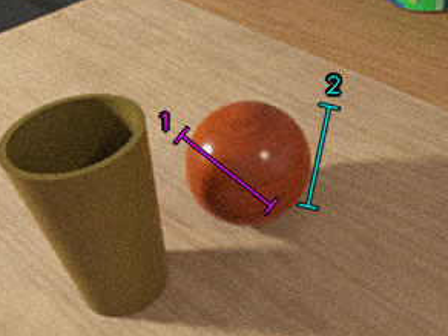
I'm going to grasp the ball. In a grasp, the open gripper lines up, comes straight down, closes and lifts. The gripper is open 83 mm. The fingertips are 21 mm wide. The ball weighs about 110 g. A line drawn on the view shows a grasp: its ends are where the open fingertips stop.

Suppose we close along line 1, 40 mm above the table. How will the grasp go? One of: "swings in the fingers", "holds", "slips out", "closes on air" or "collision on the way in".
holds
